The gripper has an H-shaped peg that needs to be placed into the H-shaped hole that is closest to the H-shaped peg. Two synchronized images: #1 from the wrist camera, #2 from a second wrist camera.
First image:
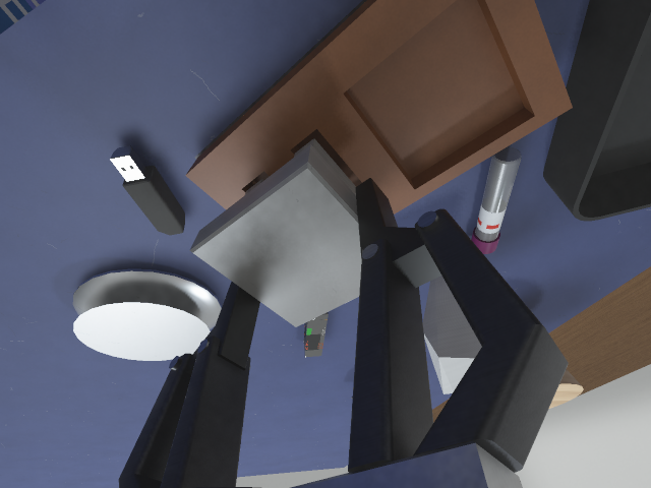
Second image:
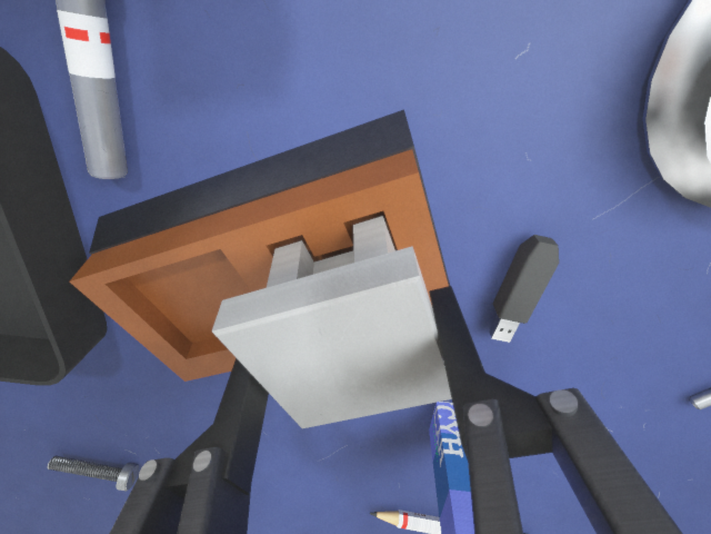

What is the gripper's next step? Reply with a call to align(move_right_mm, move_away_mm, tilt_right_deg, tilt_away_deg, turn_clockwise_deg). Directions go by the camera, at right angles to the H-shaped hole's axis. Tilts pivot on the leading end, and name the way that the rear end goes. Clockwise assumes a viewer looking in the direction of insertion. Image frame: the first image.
align(0.6, -0.8, 1, -1, 0)
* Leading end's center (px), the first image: (309,198)
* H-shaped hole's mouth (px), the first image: (311,196)
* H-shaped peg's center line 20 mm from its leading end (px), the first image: (305,227)
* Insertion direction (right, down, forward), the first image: [0.02, -0.64, 0.76]
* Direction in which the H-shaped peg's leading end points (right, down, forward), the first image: [0.03, -0.65, 0.76]
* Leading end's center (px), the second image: (347,273)
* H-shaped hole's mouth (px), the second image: (344,273)
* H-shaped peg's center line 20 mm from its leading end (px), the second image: (347,316)
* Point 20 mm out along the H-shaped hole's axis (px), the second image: (343,316)
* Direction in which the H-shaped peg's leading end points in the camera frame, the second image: [-0.02, -0.65, 0.76]
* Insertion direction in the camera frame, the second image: [0.00, -0.65, 0.76]
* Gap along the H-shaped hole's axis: 0.6 mm
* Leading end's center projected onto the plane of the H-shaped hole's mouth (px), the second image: (347,272)
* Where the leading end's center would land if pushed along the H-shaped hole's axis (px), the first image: (309,197)
